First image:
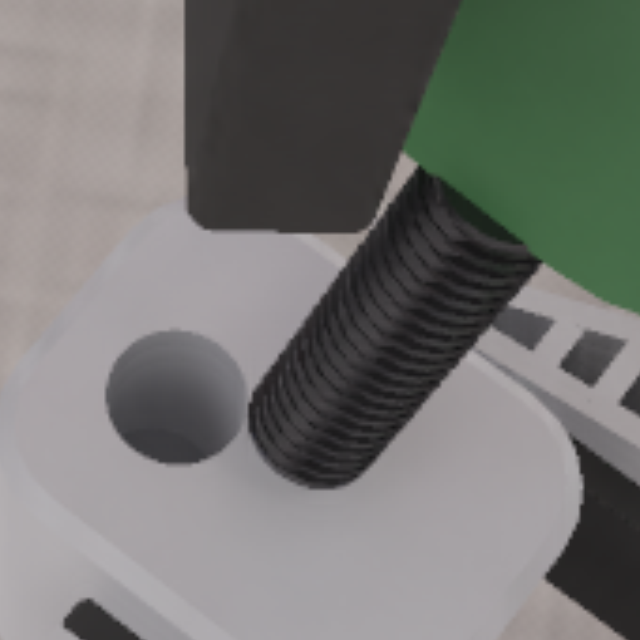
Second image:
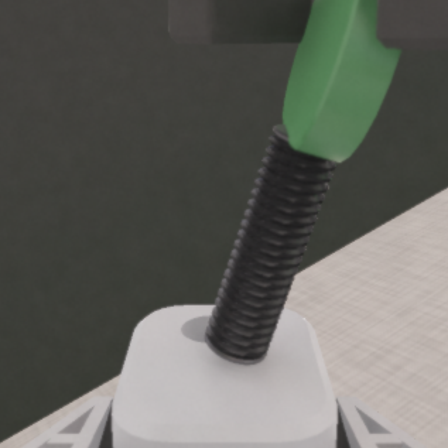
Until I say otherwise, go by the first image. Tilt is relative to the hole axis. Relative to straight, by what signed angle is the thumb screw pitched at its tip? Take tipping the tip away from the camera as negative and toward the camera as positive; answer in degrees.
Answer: +14.5°
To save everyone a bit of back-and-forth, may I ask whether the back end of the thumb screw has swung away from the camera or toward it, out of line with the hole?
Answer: Away
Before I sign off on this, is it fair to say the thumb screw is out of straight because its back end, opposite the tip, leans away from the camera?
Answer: Yes
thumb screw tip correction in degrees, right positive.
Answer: 9.9
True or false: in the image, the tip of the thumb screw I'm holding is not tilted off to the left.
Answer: False
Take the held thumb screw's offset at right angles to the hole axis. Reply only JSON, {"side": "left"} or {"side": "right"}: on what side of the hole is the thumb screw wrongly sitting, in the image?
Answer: {"side": "right"}
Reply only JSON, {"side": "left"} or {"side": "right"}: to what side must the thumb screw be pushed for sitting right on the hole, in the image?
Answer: {"side": "left"}
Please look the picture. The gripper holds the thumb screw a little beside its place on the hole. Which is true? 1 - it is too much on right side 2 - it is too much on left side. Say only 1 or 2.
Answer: 1
